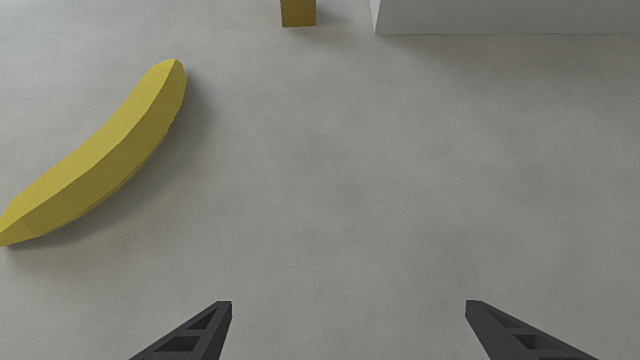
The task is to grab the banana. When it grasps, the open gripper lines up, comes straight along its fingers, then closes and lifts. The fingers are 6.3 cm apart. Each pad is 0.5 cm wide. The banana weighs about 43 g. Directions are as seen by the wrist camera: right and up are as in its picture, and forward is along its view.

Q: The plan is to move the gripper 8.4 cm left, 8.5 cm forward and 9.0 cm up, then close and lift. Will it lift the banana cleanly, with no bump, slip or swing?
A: No

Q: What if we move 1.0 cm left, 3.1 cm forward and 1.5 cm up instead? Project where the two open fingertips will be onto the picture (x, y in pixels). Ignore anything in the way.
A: [225, 235] and [404, 235]

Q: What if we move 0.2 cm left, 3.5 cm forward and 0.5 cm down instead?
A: [249, 290] and [424, 289]

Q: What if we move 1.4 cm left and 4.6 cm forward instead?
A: [222, 269] and [385, 269]

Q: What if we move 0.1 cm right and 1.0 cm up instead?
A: [234, 272] and [467, 272]

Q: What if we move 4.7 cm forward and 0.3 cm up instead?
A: [259, 261] and [420, 261]
